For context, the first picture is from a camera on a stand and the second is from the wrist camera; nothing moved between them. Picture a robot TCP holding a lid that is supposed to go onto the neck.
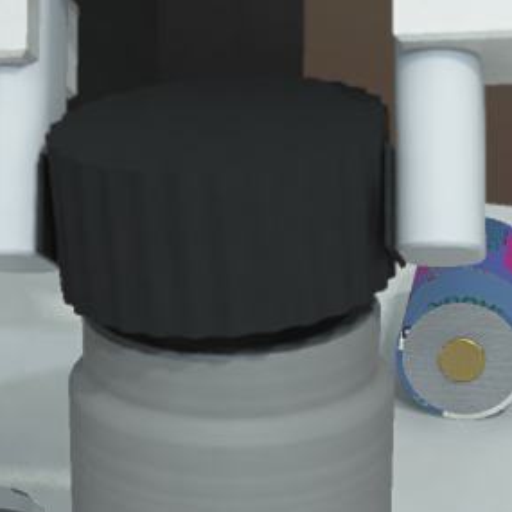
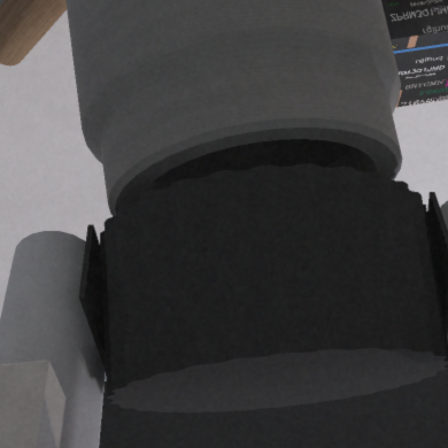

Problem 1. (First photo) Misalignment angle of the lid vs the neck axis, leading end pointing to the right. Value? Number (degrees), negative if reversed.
4
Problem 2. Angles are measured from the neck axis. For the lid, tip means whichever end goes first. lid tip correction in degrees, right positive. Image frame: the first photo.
-4
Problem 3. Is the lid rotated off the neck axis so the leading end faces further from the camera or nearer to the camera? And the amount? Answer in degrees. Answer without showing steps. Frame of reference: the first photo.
1 degree nearer
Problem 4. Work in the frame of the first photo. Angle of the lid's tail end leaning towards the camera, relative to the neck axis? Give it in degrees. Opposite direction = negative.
-1
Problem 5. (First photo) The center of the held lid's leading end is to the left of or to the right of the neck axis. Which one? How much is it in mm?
0.4 mm left
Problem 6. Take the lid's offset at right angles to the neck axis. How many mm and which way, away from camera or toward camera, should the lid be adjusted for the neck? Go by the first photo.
3.2 mm away from the camera.
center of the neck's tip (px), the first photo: x=230, y=300
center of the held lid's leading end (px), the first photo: x=228, y=276
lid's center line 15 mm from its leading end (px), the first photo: x=221, y=189
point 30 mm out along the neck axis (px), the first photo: x=230, y=126
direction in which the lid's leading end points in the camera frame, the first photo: [0.10, 0.94, 0.33]
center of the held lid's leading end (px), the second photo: x=265, y=232
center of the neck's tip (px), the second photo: x=259, y=196
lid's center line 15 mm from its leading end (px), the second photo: x=274, y=317
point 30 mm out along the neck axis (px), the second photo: x=290, y=368
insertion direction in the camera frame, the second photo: [-0.18, -0.95, 0.25]
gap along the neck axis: 5.5 mm
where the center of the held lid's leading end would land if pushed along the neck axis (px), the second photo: x=260, y=203
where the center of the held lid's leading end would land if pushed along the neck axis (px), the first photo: x=228, y=307
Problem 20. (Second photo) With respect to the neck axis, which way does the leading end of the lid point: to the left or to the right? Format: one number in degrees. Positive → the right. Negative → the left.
4
